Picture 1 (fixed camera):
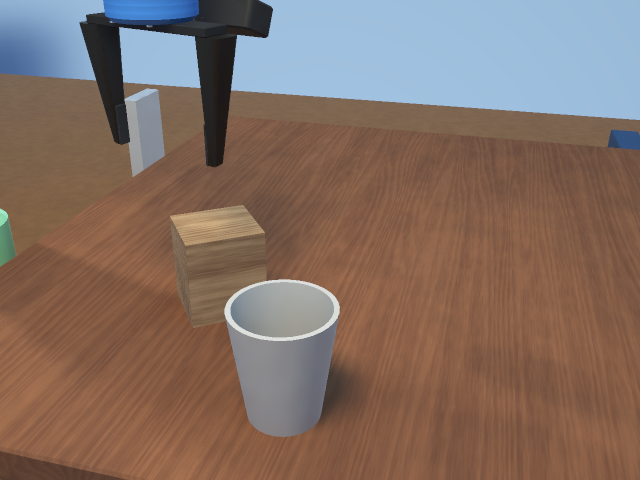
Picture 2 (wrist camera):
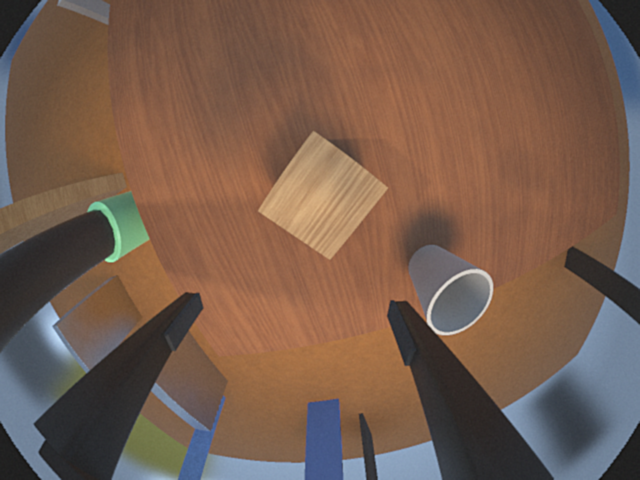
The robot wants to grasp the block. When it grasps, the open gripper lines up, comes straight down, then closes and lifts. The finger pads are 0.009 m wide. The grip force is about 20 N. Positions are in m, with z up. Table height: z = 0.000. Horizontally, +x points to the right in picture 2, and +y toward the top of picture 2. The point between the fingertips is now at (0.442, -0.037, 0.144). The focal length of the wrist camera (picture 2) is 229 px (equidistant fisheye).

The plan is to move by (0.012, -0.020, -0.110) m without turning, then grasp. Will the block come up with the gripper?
No

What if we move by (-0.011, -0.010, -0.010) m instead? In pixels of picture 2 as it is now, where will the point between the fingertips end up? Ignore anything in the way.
(273, 310)

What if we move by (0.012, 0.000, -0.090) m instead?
(320, 237)

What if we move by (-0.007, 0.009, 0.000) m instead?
(273, 289)

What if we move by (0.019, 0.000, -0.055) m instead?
(330, 255)

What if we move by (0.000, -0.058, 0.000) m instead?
(298, 382)

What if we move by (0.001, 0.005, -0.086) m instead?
(304, 232)

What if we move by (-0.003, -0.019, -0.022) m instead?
(291, 309)

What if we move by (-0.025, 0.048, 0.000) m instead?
(220, 197)
